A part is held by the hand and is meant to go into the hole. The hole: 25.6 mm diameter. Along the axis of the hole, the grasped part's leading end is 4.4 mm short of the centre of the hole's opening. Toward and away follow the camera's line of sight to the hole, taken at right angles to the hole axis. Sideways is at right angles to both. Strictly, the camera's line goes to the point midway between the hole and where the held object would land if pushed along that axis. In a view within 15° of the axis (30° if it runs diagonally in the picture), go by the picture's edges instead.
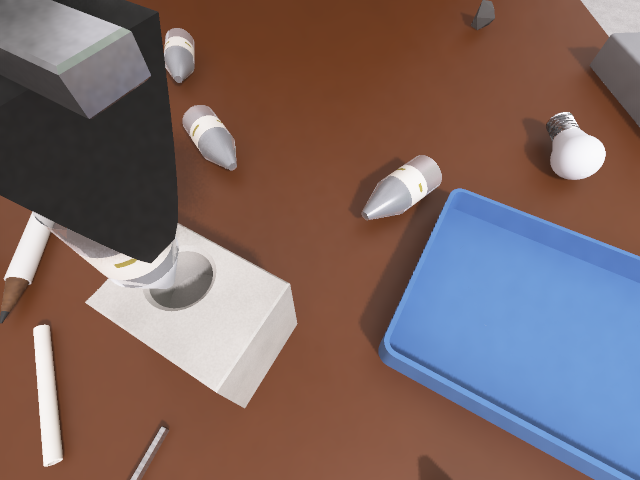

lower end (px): [166, 281]
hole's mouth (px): [179, 276]
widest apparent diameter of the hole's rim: 68 px
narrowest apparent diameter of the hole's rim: 53 px
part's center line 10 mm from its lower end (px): [156, 270]
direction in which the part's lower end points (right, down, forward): [0.00, 0.52, 0.85]
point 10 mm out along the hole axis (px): [170, 264]
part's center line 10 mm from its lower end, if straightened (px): [156, 270]
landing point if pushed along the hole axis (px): [171, 286]
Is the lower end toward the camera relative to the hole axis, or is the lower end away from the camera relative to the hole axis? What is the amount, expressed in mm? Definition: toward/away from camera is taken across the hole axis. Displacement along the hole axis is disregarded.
toward, 1.3 mm
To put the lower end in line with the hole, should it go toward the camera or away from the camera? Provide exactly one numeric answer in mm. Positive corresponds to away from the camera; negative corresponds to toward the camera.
1.3
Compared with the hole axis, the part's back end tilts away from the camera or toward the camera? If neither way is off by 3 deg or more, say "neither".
neither
